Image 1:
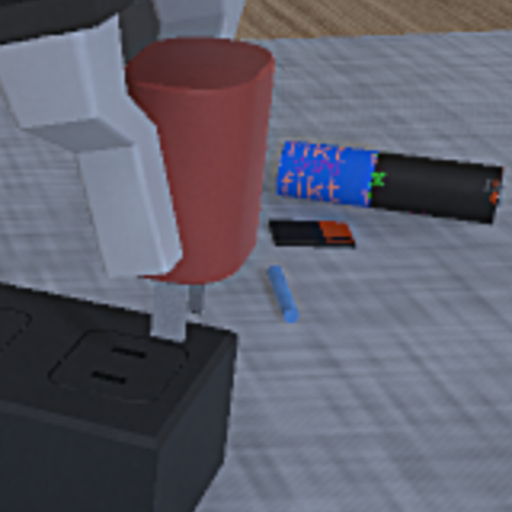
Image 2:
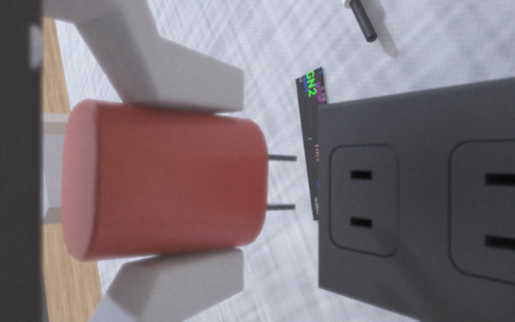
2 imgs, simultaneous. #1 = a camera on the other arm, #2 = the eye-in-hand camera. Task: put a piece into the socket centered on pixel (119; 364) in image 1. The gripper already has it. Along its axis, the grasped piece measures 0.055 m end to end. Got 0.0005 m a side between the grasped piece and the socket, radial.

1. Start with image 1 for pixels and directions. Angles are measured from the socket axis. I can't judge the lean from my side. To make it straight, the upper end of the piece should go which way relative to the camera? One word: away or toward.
away
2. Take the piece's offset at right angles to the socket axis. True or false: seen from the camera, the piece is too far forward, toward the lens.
True
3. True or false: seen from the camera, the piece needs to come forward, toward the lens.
False
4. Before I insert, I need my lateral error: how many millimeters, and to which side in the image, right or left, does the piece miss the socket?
11.0 mm, right
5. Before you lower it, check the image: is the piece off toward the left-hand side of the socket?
No
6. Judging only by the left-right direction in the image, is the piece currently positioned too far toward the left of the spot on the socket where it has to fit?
No
